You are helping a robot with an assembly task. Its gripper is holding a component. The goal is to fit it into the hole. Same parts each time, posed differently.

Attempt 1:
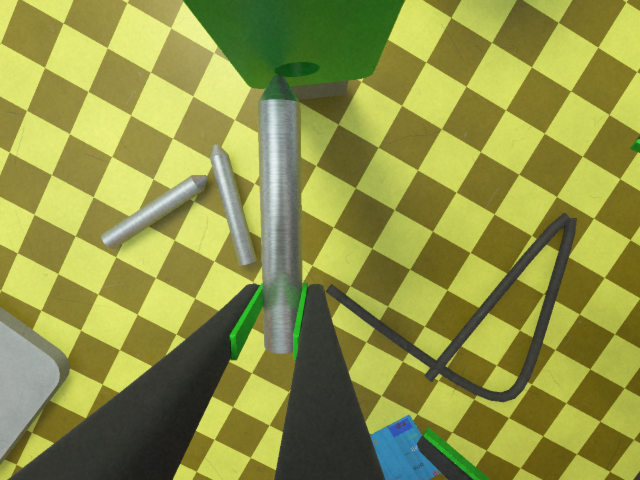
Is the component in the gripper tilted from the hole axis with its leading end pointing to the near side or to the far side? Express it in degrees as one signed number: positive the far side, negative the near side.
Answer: -1.5
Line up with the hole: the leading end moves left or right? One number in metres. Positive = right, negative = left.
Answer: +0.0053
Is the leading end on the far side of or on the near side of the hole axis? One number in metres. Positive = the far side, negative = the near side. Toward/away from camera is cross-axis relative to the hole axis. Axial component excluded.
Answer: +0.0014

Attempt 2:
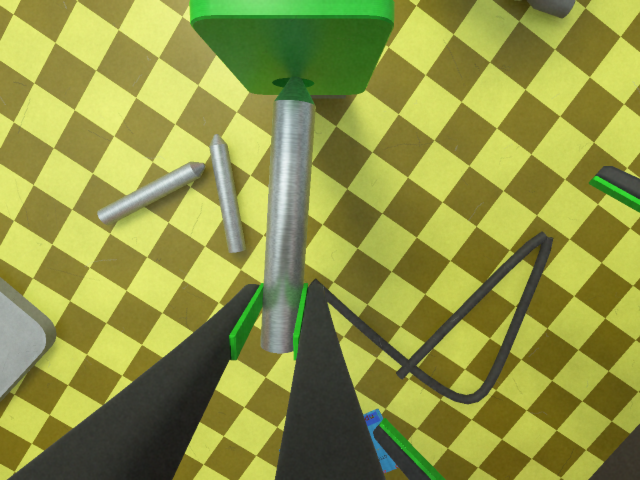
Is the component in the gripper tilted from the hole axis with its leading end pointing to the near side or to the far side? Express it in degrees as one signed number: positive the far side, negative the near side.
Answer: +1.0
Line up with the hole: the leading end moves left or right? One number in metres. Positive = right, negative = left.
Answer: -0.0009
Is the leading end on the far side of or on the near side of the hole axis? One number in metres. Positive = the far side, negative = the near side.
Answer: -0.0070

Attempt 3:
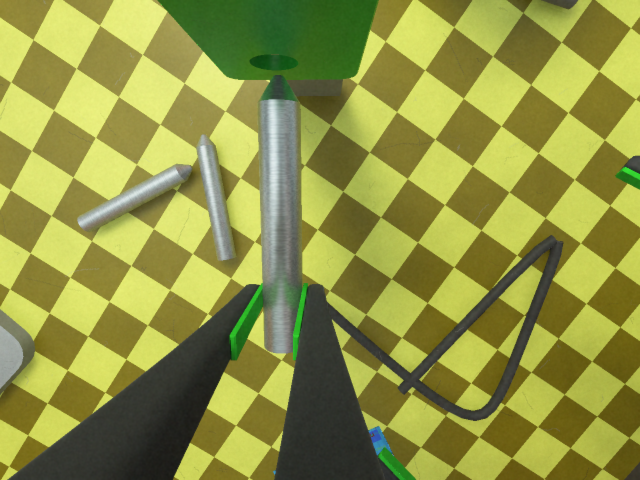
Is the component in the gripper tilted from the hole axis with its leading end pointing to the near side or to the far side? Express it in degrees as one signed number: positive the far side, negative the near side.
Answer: -1.2
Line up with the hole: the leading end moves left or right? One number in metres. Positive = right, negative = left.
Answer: -0.0011
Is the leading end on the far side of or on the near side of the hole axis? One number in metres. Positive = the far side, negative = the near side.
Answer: +0.0065
